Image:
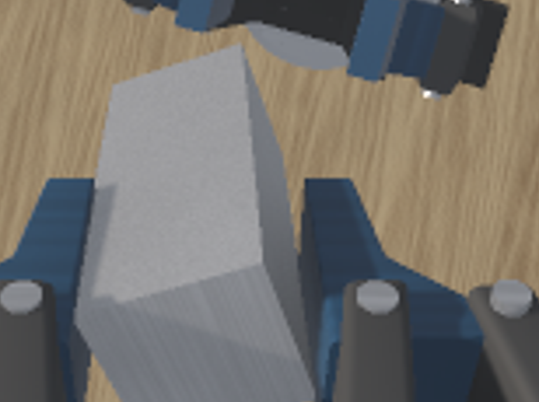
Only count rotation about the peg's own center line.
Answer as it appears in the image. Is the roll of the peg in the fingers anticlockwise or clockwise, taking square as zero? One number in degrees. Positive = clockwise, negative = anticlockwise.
-19.8
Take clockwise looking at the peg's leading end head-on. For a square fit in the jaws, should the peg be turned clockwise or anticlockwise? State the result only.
Anticlockwise
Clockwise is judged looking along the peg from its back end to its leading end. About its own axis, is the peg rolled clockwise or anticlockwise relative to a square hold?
Anticlockwise
